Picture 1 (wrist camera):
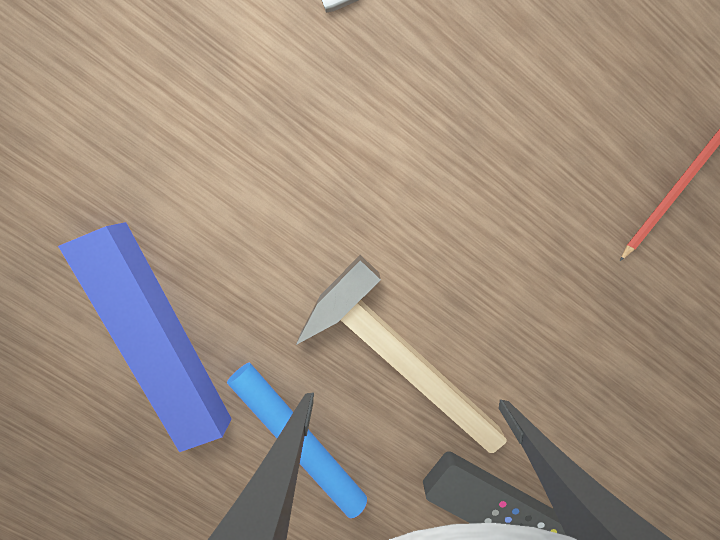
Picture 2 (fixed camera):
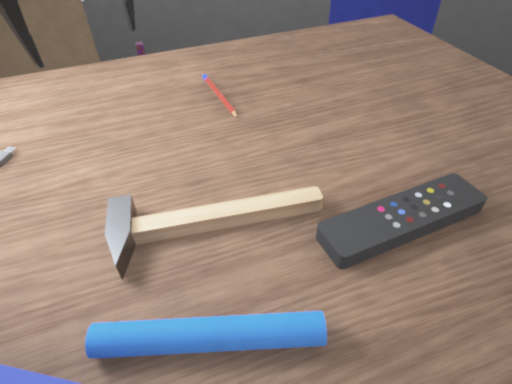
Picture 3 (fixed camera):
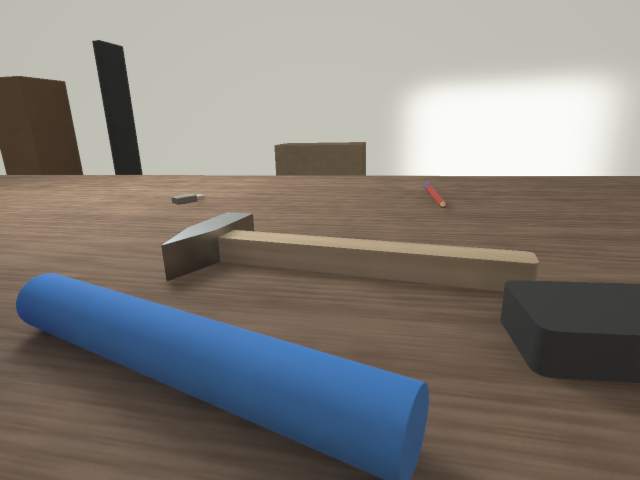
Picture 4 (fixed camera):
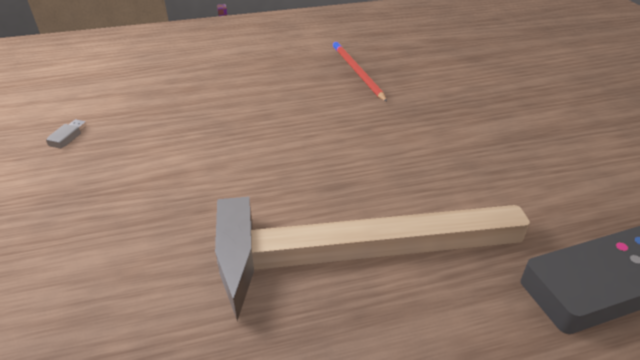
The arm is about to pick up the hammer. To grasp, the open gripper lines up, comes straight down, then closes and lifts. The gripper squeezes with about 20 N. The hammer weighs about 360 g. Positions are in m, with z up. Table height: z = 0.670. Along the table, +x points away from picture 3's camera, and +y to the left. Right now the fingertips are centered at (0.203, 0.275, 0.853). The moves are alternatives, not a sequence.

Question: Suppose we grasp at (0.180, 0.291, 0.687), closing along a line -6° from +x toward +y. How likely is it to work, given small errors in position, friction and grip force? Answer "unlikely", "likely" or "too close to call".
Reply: too close to call

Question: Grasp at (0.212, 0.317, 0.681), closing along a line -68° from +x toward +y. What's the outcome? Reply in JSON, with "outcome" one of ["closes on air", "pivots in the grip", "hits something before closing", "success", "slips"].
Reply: {"outcome": "slips"}
